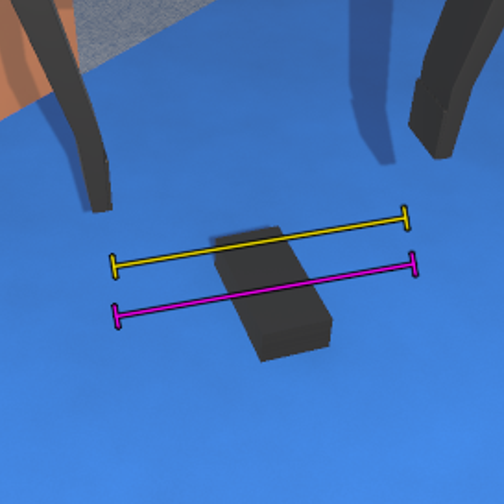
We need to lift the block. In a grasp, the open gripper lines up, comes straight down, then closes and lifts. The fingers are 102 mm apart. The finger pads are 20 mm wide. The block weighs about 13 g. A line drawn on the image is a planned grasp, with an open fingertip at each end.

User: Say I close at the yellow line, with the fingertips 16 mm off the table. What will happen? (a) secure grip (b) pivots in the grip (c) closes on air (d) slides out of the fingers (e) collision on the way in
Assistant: c
